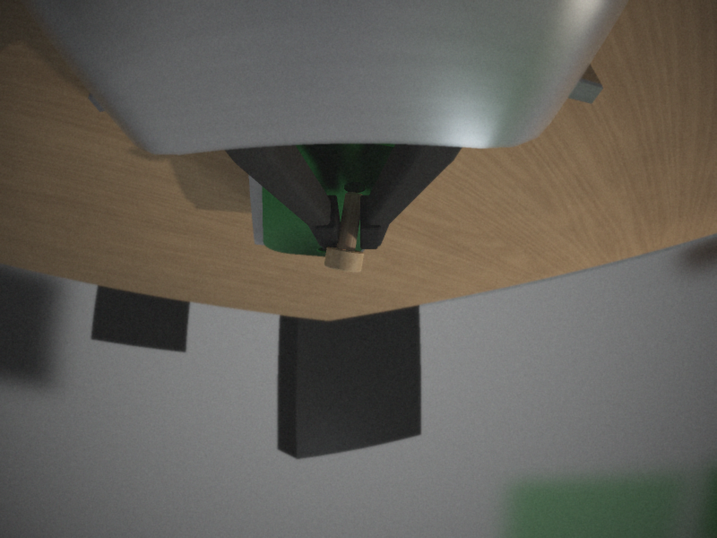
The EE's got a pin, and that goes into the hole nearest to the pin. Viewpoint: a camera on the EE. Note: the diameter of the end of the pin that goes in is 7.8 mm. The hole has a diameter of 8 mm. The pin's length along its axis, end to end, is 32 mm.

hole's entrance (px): [355, 187]
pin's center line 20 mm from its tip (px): [347, 241]

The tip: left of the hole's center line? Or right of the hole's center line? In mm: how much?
0.0 mm

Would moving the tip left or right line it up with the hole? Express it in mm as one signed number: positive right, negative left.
0.0

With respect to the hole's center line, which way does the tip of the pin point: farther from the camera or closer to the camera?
closer
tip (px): [355, 193]

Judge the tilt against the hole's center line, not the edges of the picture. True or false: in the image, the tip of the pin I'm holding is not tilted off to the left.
True

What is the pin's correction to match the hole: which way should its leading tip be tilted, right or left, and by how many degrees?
Left, 9 degrees
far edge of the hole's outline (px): [355, 192]

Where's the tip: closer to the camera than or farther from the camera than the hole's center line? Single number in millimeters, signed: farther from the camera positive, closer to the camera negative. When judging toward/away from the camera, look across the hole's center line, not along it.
2.2

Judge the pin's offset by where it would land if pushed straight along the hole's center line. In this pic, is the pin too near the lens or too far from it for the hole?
Too far
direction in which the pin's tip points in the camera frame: [0.16, -0.98, -0.10]
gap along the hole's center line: 1.4 mm
